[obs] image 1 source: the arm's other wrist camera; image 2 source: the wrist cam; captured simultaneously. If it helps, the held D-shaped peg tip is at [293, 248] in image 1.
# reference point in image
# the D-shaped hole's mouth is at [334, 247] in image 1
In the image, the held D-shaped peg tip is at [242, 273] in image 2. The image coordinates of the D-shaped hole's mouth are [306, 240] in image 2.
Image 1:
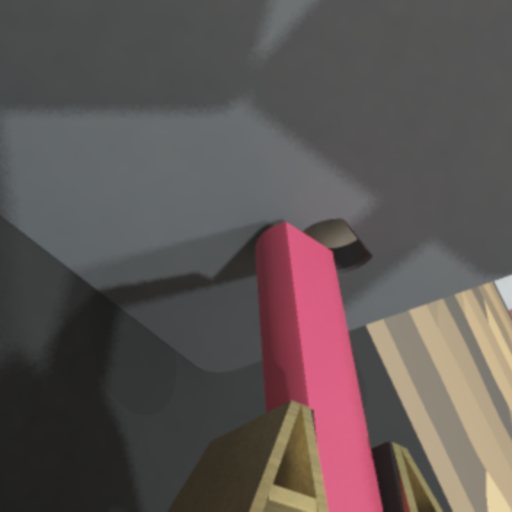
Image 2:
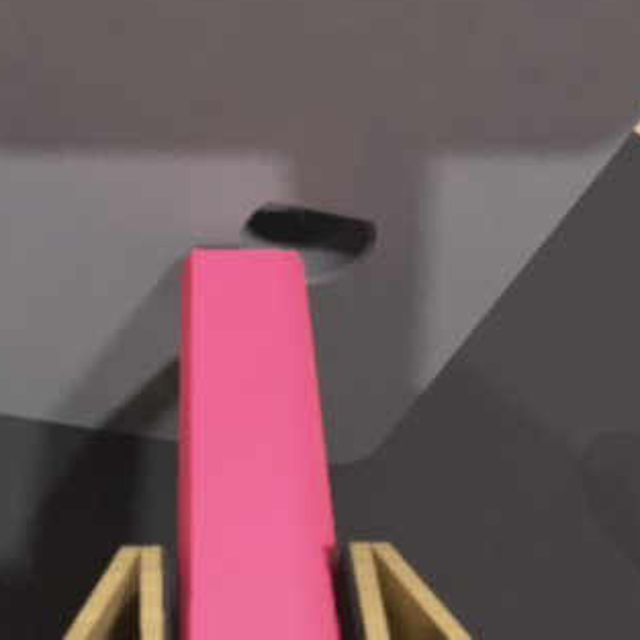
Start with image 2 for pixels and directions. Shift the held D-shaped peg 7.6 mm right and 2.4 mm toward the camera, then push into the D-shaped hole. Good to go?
No. Swing the held D-shaped peg's rear end 4 deg away from the camera, pivoting on its tip. Twist it 17 deg clockwise, as seen from its rear end. Then make that move, and guide it straight in.
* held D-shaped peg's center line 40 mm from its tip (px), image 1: [323, 473]
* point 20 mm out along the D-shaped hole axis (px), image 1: [350, 344]
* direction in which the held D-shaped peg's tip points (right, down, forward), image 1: [-0.02, -0.62, 0.78]
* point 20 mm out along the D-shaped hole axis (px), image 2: [329, 392]
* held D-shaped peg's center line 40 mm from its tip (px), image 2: [259, 625]
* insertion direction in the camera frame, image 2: [0.02, -0.68, 0.74]
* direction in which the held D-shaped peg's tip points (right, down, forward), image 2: [0.05, -0.63, 0.77]
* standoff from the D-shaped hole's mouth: 1.8 mm
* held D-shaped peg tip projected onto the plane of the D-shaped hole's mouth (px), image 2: [241, 261]
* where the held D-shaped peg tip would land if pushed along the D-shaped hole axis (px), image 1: [292, 240]
